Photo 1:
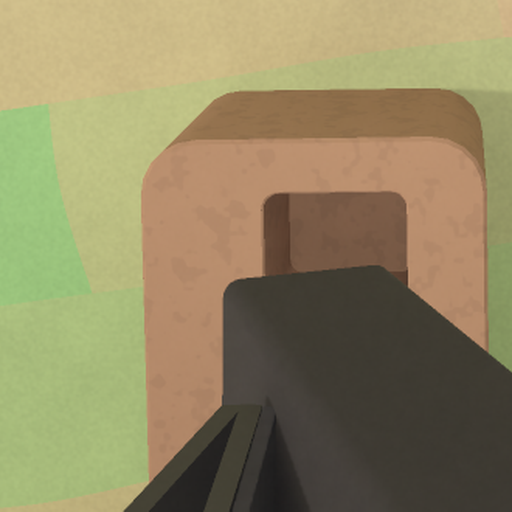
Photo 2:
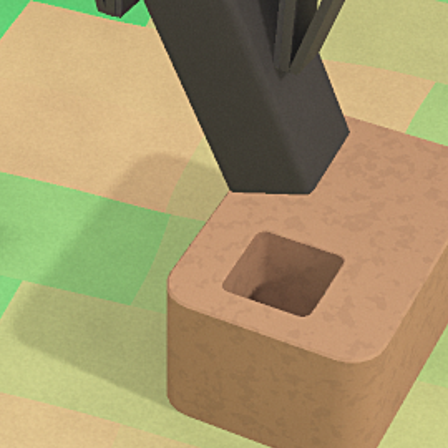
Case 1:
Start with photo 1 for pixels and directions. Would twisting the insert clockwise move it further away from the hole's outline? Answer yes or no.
Yes
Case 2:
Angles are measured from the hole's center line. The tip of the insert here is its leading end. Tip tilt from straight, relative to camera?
12° away from the camera.
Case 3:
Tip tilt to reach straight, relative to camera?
12° toward the camera.
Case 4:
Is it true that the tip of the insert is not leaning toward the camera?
Yes
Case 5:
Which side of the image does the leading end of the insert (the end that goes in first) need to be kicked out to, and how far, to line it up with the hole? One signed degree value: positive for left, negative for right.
-19°
